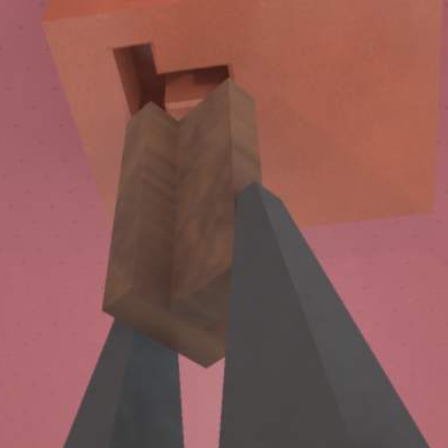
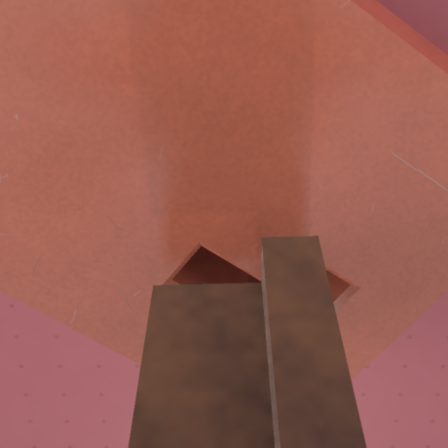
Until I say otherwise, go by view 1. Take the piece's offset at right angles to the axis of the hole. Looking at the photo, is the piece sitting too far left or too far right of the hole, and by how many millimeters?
Too far right, 6.0 mm
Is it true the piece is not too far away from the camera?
No
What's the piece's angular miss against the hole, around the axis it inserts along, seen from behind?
38 degrees counterclockwise
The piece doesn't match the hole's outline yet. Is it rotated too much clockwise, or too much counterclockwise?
It's rotated too much counterclockwise.
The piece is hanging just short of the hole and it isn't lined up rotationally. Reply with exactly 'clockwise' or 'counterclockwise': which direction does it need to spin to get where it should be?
clockwise
